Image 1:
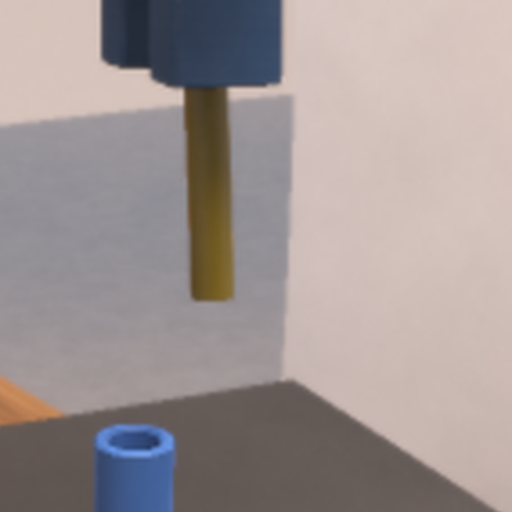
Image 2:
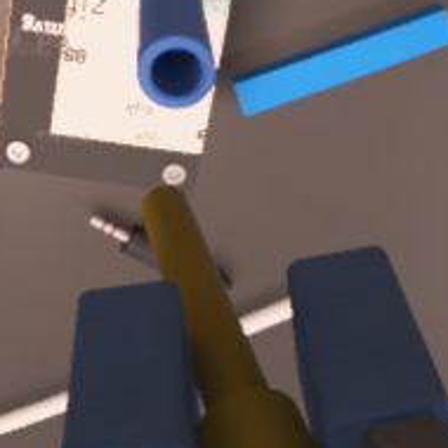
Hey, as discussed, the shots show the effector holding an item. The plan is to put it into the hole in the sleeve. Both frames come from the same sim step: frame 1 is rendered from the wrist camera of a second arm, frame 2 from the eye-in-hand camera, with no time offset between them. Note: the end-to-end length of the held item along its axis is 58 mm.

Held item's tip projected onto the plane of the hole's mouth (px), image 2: [162, 137]
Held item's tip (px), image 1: [212, 298]
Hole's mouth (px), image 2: [176, 73]

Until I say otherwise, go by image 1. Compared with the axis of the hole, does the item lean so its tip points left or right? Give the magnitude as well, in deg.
Right, 3°

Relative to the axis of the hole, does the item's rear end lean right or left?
Left

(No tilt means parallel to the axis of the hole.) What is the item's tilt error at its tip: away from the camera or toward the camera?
The tip is off by 8° toward the camera.

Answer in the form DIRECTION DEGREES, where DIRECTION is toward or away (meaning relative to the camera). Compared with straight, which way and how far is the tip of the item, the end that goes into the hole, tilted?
toward 8

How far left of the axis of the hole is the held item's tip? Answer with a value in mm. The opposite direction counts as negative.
-11.5

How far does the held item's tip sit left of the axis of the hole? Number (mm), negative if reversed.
-11.5
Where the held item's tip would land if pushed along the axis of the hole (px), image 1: [207, 440]
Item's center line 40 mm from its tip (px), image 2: [231, 384]
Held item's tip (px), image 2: [164, 207]
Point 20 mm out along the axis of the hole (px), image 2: [181, 124]
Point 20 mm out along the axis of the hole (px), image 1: [137, 318]
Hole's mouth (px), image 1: [134, 438]
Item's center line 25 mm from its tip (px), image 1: [207, 132]

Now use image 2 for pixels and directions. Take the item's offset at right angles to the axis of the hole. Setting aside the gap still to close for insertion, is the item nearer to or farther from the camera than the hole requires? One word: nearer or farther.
farther
